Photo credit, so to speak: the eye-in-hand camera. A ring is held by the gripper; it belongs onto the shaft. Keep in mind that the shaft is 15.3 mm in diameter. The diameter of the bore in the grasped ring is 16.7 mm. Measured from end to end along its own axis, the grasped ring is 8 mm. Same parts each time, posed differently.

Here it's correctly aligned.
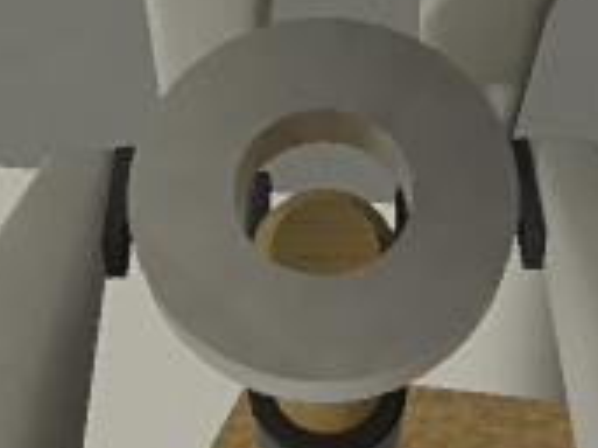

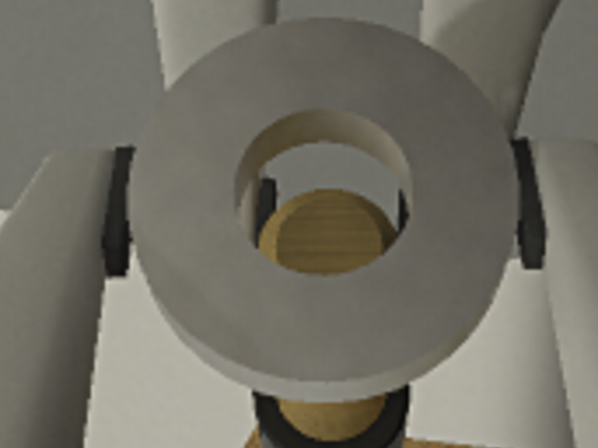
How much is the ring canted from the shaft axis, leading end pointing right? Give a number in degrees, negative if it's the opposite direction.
0

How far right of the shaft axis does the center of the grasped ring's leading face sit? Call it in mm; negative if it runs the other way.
-0.4
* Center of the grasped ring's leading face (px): (323, 220)
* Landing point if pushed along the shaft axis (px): (325, 264)

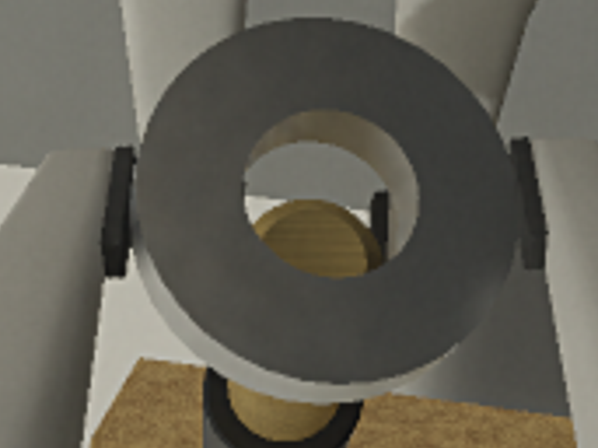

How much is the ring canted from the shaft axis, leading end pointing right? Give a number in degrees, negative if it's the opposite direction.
-7

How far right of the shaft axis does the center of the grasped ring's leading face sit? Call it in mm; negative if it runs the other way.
-0.5
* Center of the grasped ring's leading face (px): (315, 220)
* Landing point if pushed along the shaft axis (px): (310, 246)

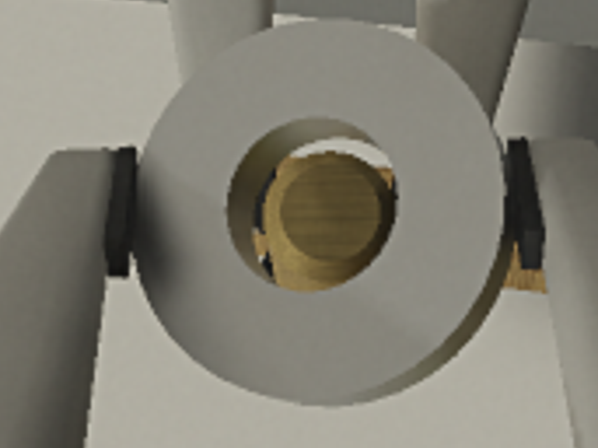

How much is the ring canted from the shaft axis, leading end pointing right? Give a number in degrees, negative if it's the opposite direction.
+15

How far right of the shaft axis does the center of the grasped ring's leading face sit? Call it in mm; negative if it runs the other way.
+0.3
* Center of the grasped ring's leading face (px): (333, 220)
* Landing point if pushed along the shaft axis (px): (332, 259)
